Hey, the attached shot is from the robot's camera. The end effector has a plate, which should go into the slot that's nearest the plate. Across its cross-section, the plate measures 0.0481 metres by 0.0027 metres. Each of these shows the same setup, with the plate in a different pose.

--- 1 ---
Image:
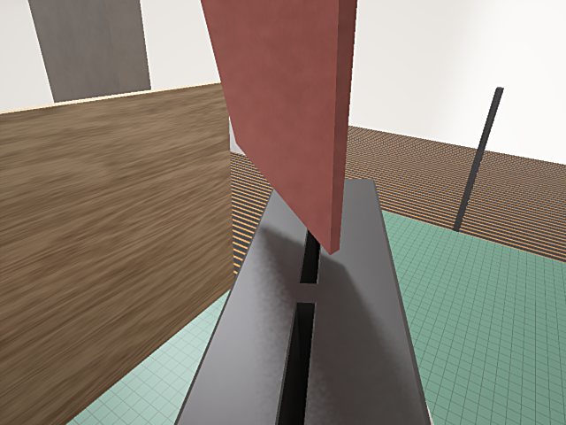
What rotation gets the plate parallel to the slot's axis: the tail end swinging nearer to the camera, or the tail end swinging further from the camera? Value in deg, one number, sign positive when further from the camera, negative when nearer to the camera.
24.9
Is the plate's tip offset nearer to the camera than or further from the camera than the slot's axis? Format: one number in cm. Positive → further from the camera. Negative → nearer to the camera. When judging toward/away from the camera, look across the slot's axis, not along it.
0.22
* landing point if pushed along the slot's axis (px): x=283, y=223

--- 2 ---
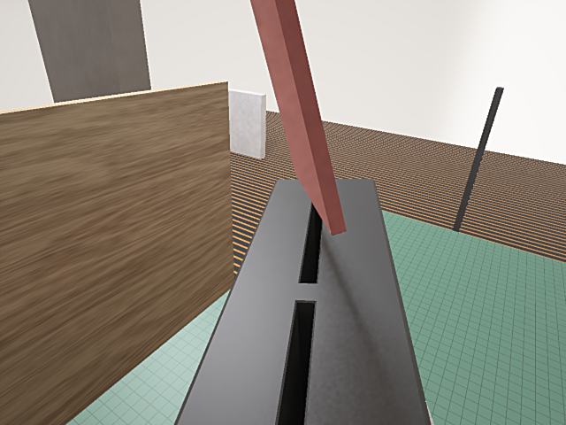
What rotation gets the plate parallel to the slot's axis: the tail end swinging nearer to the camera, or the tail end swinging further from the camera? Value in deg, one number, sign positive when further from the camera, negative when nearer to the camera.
-6.6
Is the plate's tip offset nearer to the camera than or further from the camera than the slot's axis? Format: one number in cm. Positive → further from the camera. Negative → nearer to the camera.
-0.98
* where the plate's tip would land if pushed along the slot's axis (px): x=315, y=245
